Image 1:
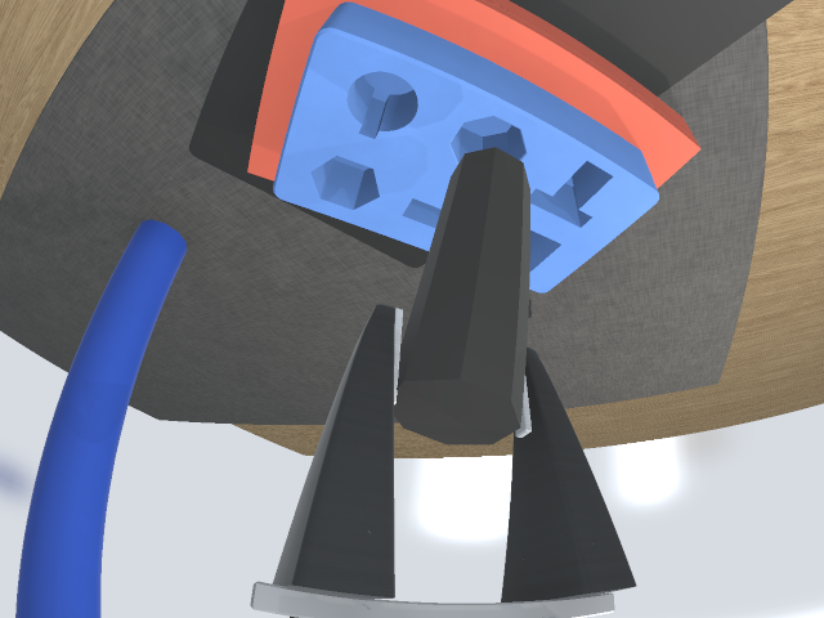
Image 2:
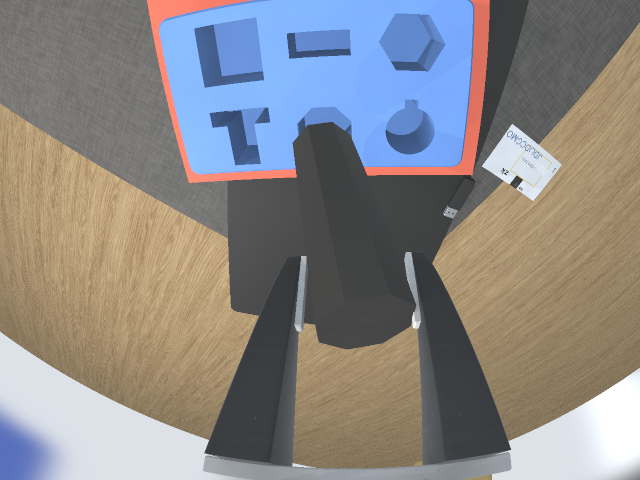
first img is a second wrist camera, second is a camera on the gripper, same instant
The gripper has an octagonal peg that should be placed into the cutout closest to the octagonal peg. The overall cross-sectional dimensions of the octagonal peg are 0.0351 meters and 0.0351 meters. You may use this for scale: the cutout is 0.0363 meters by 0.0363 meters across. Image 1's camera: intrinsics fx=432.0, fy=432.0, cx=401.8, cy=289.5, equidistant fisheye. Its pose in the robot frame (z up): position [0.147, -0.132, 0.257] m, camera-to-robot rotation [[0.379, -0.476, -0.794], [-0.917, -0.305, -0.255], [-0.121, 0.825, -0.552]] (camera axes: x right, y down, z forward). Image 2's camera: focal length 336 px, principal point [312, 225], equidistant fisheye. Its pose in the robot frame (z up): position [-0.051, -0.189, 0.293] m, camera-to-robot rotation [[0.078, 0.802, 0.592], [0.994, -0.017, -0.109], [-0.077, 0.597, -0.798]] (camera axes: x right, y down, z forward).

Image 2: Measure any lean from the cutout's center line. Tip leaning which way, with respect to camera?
Toward the camera.
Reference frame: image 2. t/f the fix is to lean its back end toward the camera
true
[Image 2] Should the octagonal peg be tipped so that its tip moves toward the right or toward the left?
Its tip should move toward the right.
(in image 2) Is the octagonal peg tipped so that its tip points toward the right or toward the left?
Its tip points toward the left.
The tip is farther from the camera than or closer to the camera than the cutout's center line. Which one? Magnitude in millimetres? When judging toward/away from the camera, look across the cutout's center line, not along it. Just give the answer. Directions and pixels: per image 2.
0 mm
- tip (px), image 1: [490, 182]
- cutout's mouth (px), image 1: [488, 148]
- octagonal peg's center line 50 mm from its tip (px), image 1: [481, 249]
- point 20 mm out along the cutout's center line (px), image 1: [489, 173]
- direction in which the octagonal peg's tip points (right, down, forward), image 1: [0.23, -0.70, 0.68]
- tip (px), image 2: [322, 148]
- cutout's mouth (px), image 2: [325, 132]
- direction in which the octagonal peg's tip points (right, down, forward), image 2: [-0.10, -0.68, 0.73]
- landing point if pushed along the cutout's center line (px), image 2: [324, 133]
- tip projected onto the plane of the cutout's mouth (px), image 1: [489, 148]
